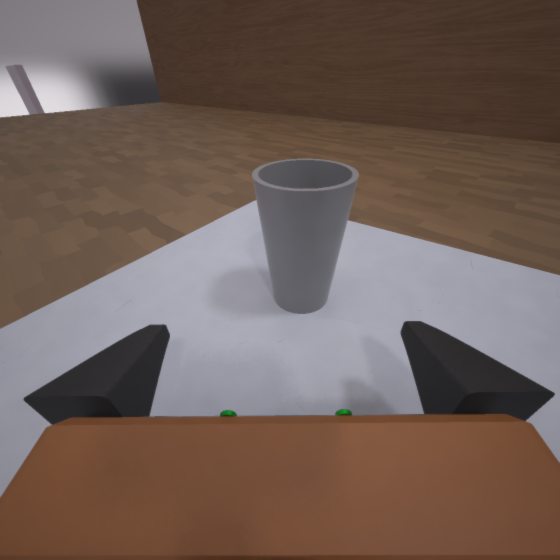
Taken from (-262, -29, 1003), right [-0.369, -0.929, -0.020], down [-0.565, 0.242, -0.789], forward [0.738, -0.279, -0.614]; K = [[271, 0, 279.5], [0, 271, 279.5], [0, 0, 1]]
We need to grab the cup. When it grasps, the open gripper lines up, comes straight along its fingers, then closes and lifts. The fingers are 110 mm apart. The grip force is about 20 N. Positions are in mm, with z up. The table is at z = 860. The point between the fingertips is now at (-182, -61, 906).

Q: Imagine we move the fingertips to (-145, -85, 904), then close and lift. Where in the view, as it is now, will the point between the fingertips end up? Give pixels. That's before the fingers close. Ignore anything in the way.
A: (297, 275)

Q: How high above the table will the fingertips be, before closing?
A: 44 mm

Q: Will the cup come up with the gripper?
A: No.

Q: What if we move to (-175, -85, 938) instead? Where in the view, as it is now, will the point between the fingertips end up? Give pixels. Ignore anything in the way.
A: (326, 252)

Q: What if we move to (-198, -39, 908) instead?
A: (248, 370)

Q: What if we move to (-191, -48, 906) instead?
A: (264, 353)

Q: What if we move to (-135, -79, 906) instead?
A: (281, 267)

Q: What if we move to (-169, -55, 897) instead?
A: (263, 326)

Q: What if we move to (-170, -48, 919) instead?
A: (248, 299)

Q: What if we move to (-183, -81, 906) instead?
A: (323, 317)

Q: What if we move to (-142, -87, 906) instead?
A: (297, 270)
